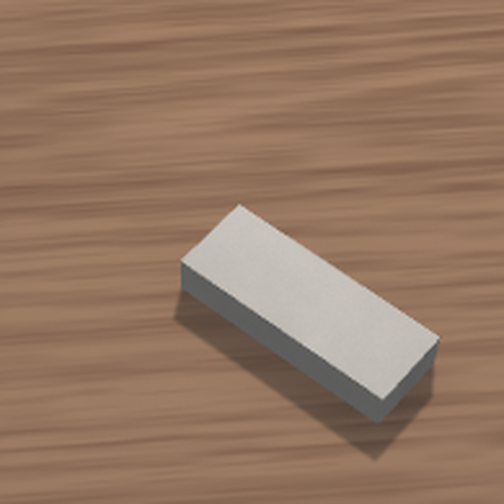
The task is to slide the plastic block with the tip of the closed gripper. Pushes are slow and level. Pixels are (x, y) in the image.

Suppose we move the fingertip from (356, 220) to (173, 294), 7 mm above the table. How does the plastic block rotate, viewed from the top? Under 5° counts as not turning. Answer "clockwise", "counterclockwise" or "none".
counterclockwise
